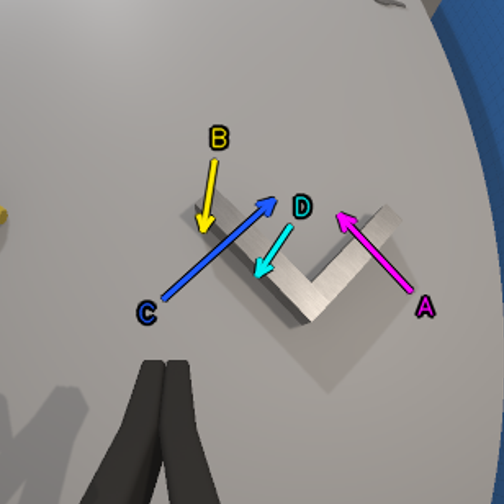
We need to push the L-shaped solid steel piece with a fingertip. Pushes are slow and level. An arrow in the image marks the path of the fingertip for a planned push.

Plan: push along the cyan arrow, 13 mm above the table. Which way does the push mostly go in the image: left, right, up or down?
down

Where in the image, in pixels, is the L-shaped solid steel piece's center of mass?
(303, 255)

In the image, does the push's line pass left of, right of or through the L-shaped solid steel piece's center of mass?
Left of it

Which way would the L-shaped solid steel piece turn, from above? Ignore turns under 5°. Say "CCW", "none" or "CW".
CCW
